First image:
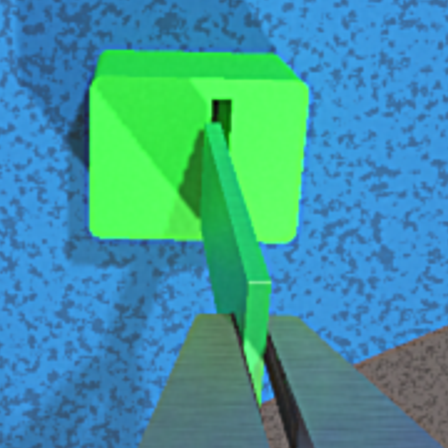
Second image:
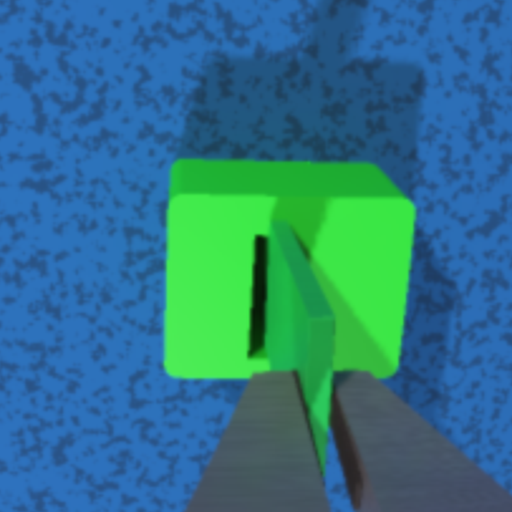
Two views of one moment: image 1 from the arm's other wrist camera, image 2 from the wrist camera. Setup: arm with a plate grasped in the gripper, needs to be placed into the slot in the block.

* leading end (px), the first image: (209, 174)
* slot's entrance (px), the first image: (219, 155)
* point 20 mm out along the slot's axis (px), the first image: (227, 181)
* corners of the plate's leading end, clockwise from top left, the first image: (204, 122), (219, 122), (214, 224), (199, 223)
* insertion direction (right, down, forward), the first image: [0.02, -0.26, 0.97]
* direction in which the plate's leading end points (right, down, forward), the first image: [0.00, -0.35, 0.94]
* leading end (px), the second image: (275, 284)
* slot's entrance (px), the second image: (262, 299)
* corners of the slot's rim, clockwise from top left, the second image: (254, 235), (278, 235), (270, 359), (247, 359)
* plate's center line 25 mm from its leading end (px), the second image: (286, 316)
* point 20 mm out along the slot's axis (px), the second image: (270, 332)
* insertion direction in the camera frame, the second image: [0.01, -0.18, 0.98]
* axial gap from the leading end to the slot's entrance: 2.5 mm
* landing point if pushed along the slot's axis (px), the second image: (274, 280)
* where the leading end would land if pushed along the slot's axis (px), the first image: (208, 171)
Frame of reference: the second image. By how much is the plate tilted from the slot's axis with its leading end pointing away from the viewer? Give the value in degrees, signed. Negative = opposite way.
5
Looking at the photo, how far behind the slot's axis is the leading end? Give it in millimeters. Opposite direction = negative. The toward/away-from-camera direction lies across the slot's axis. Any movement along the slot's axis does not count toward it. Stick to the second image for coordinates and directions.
-3.9
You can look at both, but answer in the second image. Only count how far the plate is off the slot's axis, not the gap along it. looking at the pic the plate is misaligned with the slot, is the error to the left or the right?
to the right
